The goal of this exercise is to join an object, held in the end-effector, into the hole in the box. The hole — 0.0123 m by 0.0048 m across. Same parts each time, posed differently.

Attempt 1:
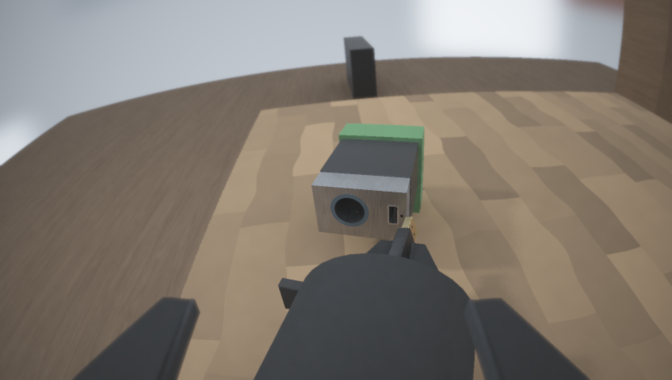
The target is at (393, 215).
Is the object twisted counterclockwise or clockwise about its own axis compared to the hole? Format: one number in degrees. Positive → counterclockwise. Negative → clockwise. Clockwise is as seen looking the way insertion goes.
16
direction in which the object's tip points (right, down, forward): [0.37, -0.53, 0.76]

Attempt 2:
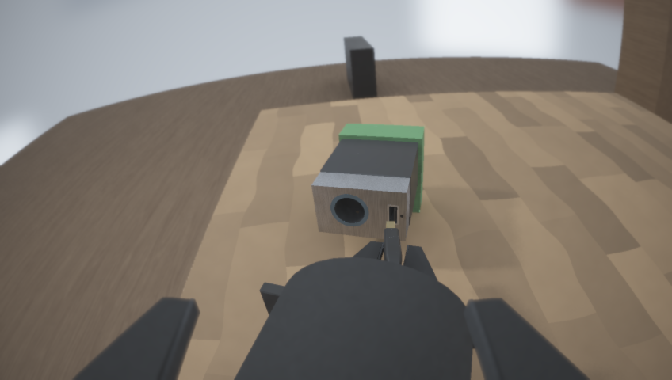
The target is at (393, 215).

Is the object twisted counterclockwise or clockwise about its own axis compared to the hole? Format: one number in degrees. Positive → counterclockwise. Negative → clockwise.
0

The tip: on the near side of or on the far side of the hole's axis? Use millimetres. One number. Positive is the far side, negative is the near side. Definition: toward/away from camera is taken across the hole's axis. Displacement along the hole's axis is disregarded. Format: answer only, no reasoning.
-2
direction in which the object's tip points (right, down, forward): [0.11, -0.33, 0.94]
